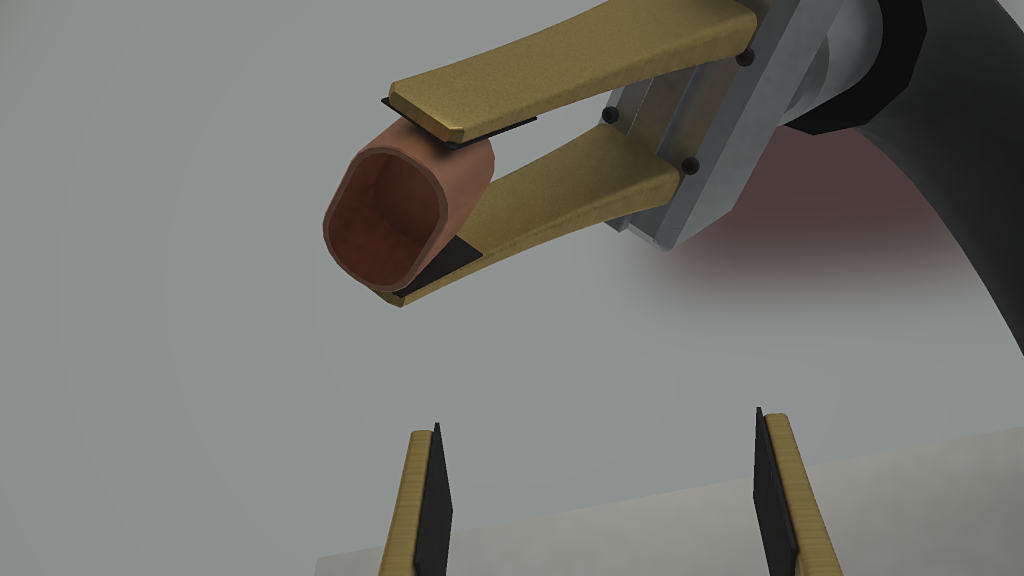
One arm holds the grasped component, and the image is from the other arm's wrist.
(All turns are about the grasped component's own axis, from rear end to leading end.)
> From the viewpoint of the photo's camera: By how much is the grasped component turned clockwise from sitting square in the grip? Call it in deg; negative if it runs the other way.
11

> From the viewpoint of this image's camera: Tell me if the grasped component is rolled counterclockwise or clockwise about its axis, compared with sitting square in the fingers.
Clockwise

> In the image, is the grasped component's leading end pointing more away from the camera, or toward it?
Toward
